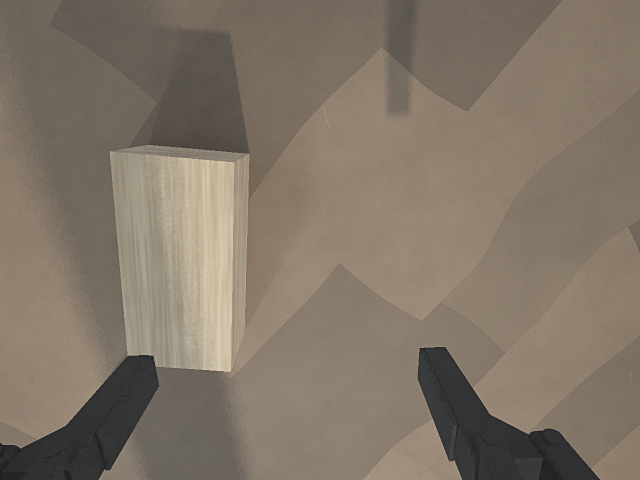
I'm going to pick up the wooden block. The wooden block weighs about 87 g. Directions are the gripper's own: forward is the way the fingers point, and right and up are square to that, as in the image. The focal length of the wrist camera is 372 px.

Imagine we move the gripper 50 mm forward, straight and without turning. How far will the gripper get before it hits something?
About 31 mm
